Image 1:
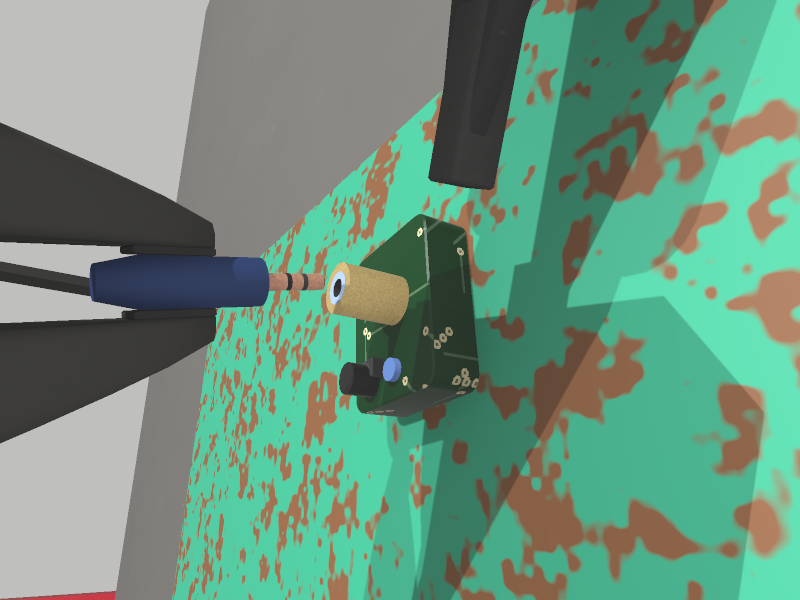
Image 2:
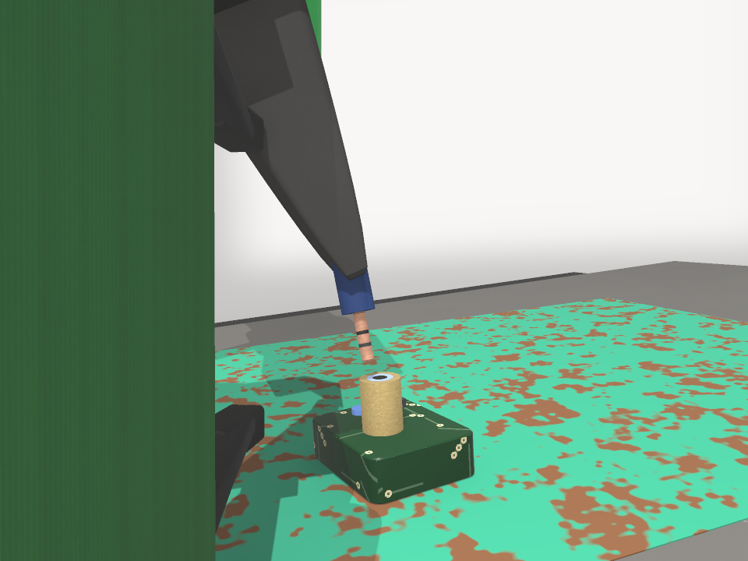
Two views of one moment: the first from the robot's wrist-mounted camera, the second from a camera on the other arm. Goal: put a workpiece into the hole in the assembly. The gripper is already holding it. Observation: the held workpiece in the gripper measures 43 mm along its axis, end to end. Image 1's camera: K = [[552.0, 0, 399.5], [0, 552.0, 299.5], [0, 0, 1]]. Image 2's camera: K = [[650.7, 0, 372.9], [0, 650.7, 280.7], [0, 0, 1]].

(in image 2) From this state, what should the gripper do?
Swing the workpiece's back end 8 degrees right and 11 degrees to the near side, pivoting on its leading end. Shift the workpiece 3 mm right and 1 mm to the far side. Then slide it straight in.

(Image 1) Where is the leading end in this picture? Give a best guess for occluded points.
(322, 281)

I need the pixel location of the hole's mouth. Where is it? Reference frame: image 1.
(337, 288)

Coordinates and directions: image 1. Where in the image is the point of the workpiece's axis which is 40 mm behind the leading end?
(111, 282)

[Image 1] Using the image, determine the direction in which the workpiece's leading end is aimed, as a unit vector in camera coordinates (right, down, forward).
[0.80, -0.02, 0.61]

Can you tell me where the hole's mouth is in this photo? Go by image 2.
(379, 377)

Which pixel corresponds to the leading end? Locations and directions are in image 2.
(368, 361)

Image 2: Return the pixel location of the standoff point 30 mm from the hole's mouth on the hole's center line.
(373, 271)

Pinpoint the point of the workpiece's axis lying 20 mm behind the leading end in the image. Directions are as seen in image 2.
(354, 291)

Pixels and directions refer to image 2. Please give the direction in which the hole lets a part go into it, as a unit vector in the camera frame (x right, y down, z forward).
[0.06, 0.99, 0.13]

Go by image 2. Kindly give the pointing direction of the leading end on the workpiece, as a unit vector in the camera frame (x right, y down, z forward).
[0.20, 0.98, -0.07]

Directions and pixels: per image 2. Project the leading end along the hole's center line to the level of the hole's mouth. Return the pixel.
(369, 378)

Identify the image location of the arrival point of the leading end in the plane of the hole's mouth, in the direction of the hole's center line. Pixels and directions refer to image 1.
(343, 286)
